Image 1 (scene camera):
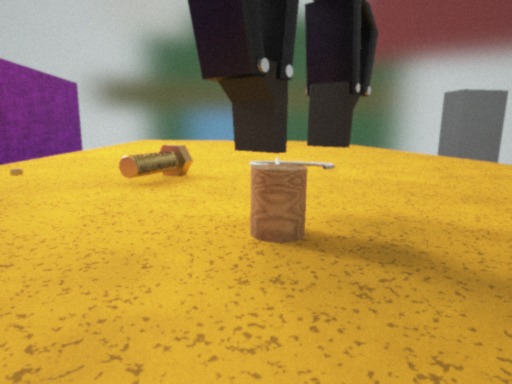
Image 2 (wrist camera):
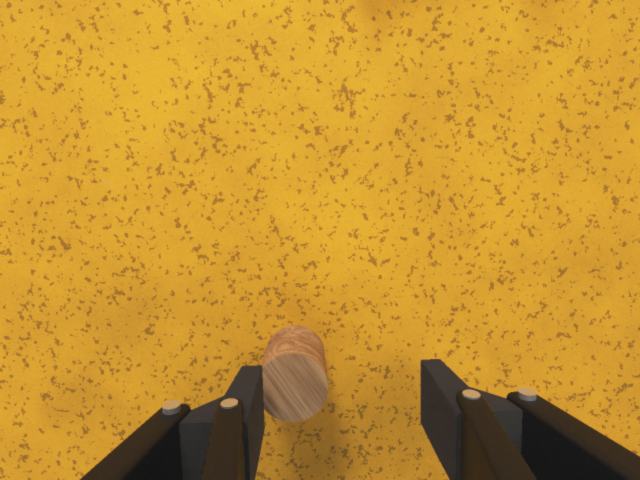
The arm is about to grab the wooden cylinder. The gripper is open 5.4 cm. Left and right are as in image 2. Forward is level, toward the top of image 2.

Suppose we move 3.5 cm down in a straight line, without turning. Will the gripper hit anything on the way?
Yes.
